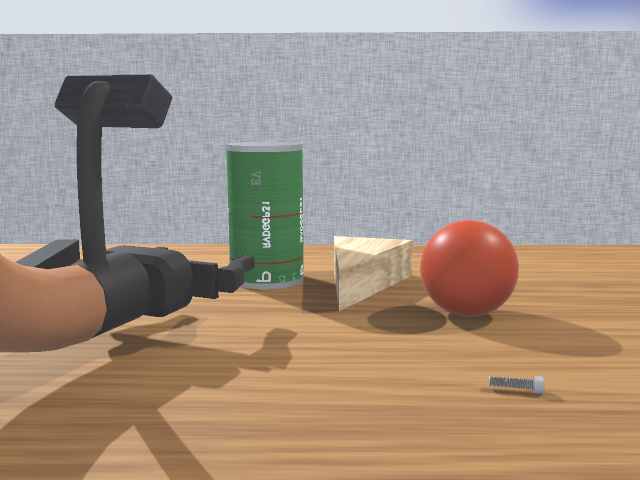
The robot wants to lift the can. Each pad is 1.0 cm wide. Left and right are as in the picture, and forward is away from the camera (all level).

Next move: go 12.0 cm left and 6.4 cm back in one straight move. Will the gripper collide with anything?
No.
